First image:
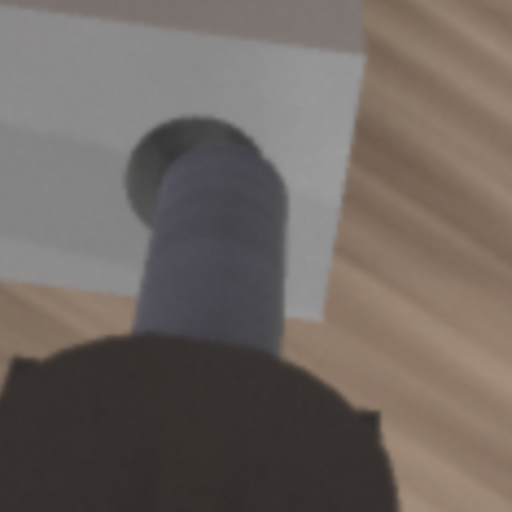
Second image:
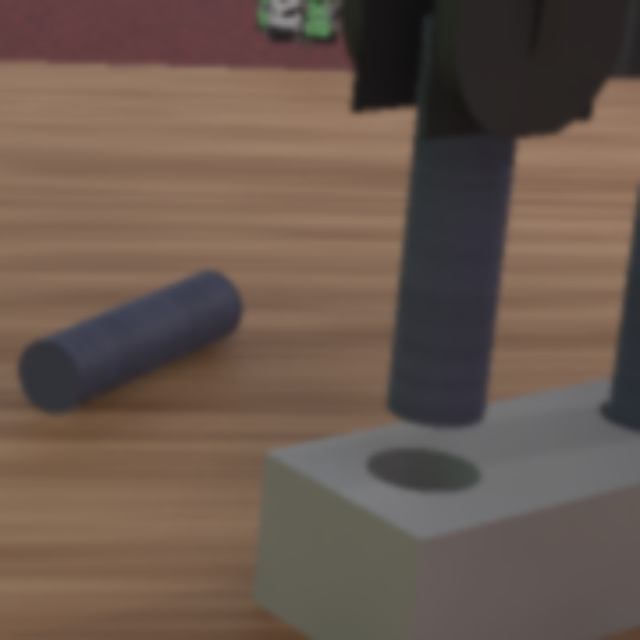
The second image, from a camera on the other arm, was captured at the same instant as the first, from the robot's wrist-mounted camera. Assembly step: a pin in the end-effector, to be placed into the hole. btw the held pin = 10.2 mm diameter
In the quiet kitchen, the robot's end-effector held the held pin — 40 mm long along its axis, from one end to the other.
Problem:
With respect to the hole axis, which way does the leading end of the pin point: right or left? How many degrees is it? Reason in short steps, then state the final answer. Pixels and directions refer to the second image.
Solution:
Leading end at (435, 409)
20 mm back along its center line: (456, 222)
If it were straight, that would be at (456, 222)
The difference has a component of 0.1 px left
At about 10.16 px/mm, that's 0.1 / 10.16 = 0.0 mm
Its tail end leans asin(0.0 / 20) = 0° that way
Answer: 0°

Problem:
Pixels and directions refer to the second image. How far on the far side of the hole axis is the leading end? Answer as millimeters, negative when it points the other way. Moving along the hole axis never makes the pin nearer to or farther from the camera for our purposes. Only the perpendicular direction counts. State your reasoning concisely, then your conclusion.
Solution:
The second image: leading end at (435, 409), hole at (423, 469)
The first image: leading end at (223, 202), hole at (197, 182)
Let g be the gap along the axis, d the offset away from the second image's camera, and s the offset to the right in the second image
s ≈ 0.5 mm
In the second image it looks 6.2 mm out along the axis: 0.93 g + 0.38 d = 6.2
In the first image it looks 2.3 mm across the axis (right is positive): -0.68 d - 0.73 s = 2.3
Solving: g = 8.3 mm, d = -3.9 mm
Answer: -3.9
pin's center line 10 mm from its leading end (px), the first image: (215, 272)
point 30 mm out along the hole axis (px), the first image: (160, 410)
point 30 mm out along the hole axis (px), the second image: (453, 195)
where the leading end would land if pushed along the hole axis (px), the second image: (427, 484)
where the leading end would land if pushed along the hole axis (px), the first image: (229, 152)
